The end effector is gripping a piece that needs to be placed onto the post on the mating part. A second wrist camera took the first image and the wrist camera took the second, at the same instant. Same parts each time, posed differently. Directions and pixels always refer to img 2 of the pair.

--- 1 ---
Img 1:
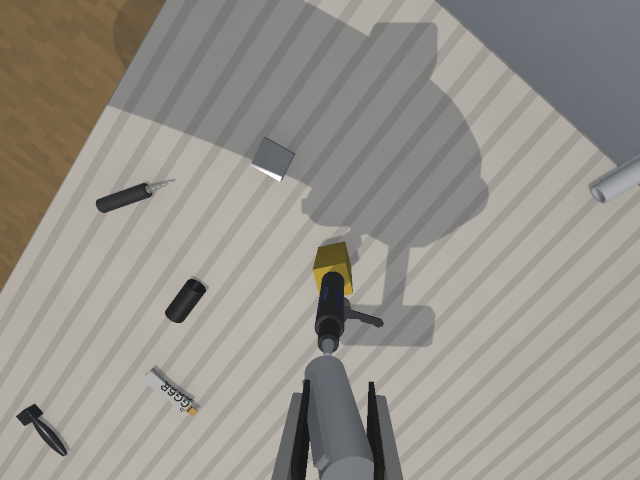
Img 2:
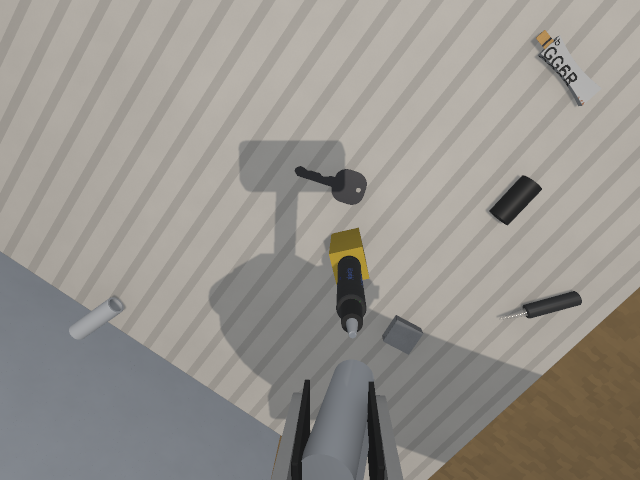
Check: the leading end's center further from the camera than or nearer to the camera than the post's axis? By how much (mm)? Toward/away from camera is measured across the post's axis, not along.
6.1 mm further
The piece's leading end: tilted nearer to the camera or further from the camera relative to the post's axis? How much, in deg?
2° further
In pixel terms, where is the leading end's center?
(353, 377)
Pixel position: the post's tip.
(352, 334)

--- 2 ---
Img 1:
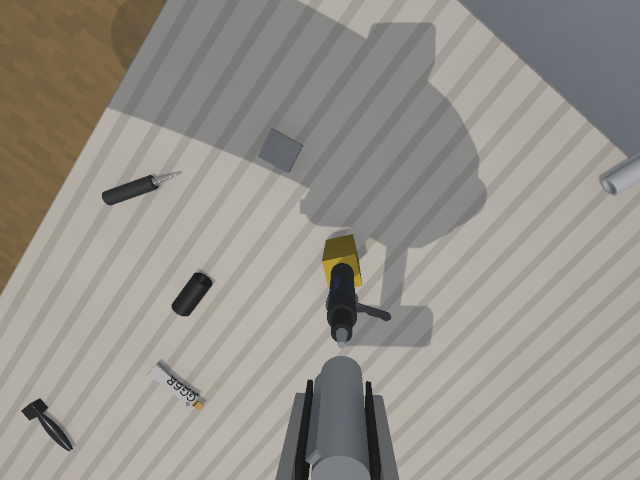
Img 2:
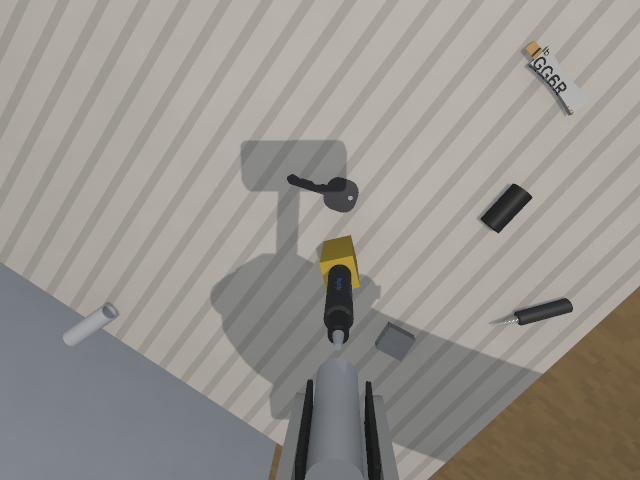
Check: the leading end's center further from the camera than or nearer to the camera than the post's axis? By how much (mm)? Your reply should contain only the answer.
0.0 mm
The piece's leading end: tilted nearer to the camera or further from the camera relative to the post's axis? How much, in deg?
0°
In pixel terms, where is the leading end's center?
(337, 375)
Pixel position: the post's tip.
(337, 347)

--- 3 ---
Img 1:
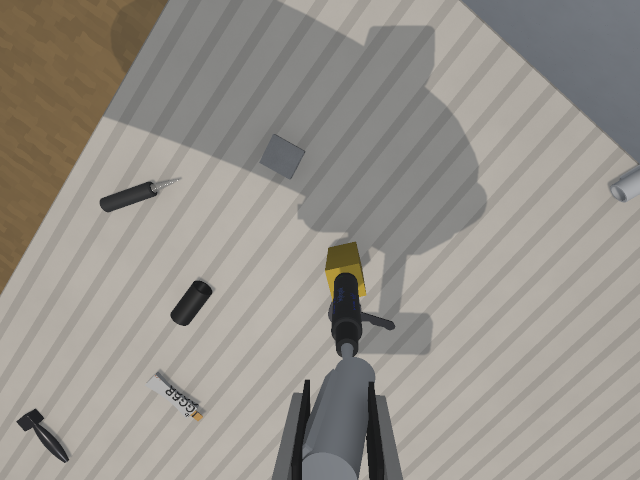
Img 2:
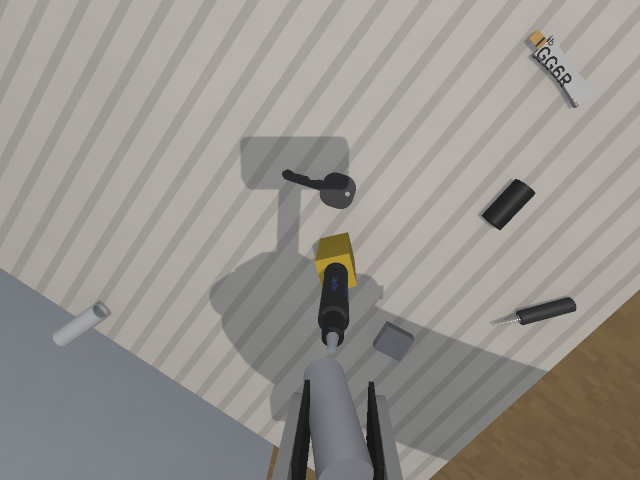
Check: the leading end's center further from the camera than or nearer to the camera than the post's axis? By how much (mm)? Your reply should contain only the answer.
2.9 mm further
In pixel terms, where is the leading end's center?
(323, 375)
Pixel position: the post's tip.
(331, 350)

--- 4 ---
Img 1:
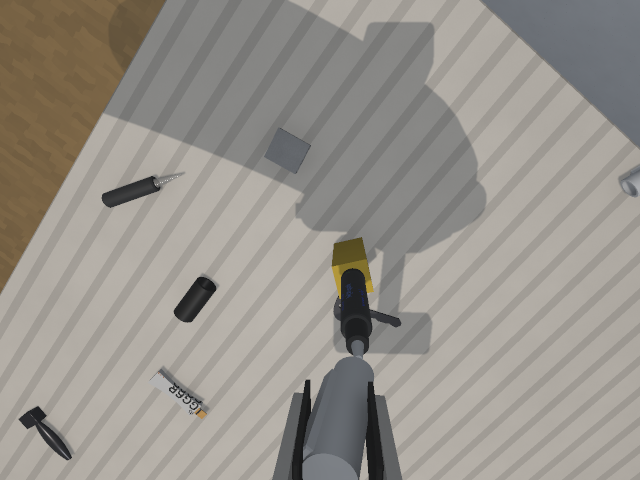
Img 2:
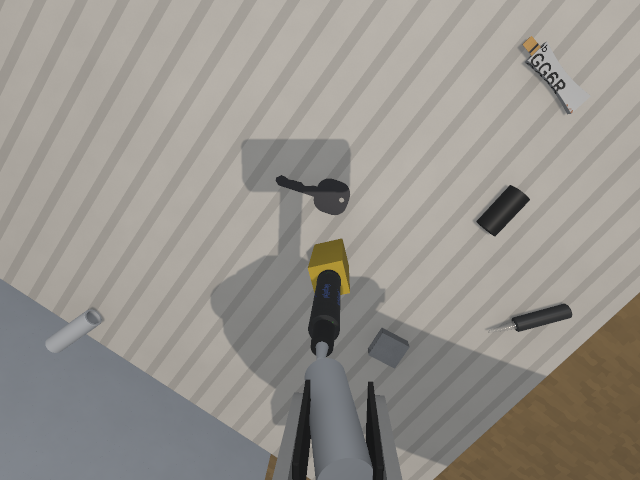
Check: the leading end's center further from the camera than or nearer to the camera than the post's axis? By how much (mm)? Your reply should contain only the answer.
0.3 mm nearer
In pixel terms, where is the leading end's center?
(324, 375)
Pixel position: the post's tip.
(320, 360)
